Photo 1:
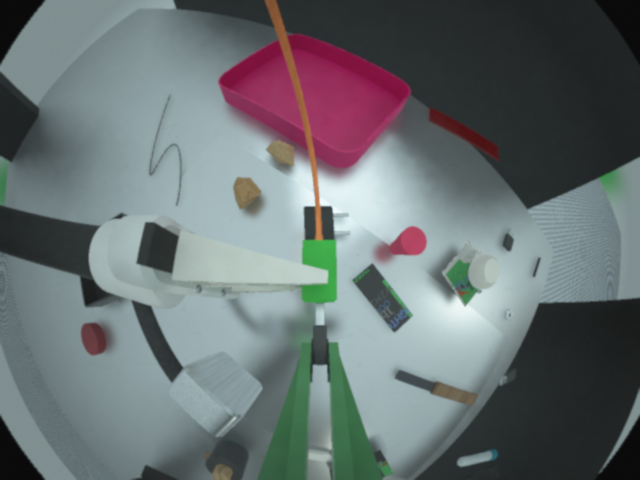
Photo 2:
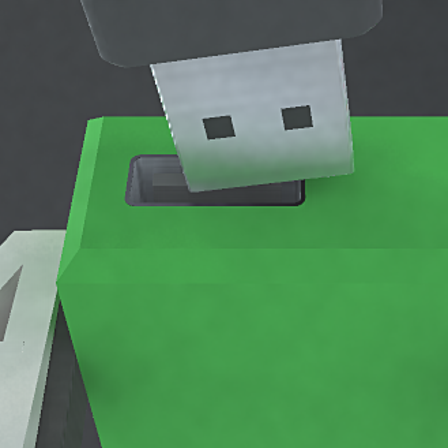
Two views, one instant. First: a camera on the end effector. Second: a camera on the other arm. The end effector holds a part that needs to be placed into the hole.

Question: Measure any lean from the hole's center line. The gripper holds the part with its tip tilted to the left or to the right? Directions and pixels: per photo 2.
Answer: The tip is tilted to the right.

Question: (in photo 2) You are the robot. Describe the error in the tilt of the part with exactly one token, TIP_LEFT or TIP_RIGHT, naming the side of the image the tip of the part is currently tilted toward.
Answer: TIP_RIGHT

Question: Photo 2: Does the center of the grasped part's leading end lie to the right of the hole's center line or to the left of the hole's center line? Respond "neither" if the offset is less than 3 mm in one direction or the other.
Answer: Right

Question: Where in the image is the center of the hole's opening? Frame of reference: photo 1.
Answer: [319, 302]

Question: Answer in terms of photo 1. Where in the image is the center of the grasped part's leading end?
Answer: [320, 304]

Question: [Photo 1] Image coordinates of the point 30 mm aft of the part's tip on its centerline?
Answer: [319, 358]

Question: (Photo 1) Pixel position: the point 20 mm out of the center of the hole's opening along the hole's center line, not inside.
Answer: [319, 339]

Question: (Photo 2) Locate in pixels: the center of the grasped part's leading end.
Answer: [271, 164]

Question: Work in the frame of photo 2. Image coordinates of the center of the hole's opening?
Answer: [216, 180]

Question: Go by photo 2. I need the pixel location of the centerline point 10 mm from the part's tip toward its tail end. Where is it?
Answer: [247, 47]

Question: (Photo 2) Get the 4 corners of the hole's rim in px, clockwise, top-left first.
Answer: [135, 157], [299, 157], [300, 203], [128, 203]

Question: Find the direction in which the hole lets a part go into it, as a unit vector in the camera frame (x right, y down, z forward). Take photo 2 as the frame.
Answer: [0.00, 0.62, 0.78]

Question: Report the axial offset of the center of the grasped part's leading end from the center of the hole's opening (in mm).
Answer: 1 mm

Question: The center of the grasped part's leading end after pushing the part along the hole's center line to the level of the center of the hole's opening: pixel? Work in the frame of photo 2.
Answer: [271, 175]

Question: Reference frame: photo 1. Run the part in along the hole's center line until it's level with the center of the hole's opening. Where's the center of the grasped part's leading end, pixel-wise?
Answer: [320, 302]

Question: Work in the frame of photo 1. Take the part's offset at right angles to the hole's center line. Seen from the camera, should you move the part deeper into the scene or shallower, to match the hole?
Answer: Shallower

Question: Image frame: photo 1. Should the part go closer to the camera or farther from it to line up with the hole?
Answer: Closer
